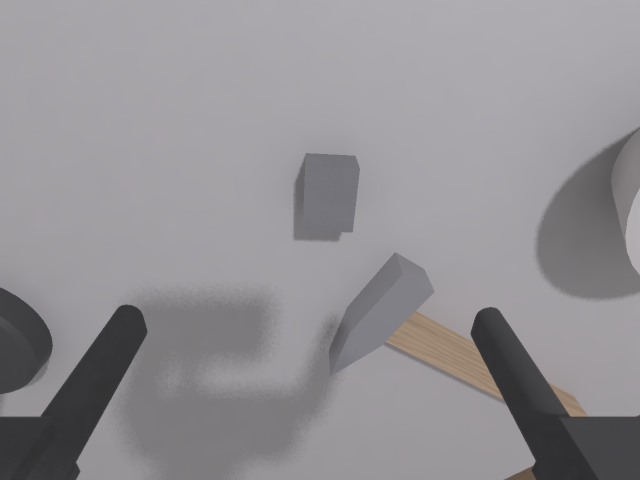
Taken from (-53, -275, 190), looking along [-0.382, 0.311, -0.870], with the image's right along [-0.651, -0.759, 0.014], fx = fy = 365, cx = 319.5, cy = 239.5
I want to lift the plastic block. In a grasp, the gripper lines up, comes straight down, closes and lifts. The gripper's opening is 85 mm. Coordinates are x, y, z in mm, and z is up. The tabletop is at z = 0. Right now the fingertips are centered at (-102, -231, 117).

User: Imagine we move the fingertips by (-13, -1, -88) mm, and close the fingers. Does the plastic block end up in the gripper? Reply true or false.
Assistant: false
